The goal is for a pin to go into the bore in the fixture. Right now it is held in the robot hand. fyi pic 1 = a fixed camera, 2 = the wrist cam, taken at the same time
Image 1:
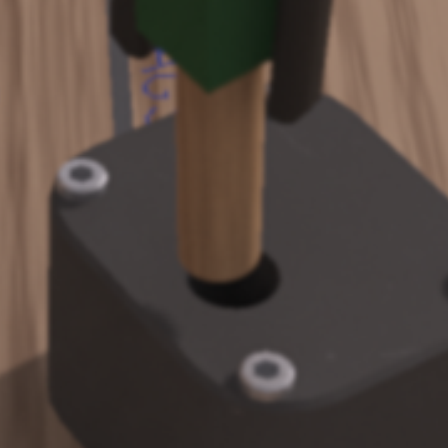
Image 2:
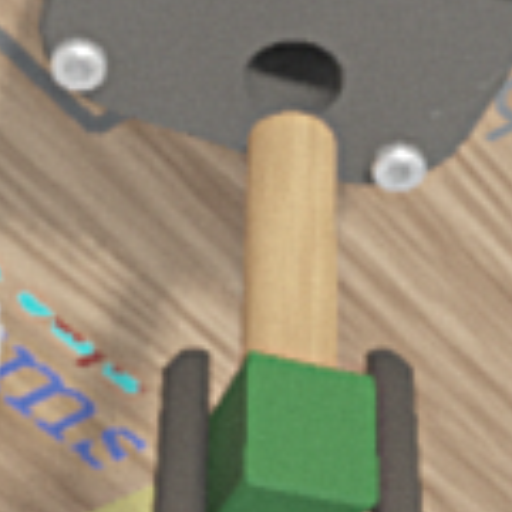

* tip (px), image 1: (218, 250)
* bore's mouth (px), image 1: (232, 275)
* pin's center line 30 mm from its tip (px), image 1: (220, 28)
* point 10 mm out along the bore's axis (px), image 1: (239, 203)
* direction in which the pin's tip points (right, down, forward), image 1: [0.07, 0.60, 0.80]
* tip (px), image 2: (290, 143)
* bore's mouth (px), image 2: (293, 80)
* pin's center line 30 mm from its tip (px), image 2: (288, 407)
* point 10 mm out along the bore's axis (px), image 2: (293, 148)
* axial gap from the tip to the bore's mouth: 6 mm
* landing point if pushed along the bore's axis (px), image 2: (291, 104)
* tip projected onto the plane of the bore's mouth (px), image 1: (215, 291)
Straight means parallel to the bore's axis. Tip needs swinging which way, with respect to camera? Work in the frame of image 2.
Away from the camera.
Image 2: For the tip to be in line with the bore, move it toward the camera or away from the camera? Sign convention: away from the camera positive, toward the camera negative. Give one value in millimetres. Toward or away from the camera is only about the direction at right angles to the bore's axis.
-3
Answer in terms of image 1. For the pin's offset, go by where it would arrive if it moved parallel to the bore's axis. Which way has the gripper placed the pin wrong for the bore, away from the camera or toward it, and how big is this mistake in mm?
Toward the camera, 3 mm.
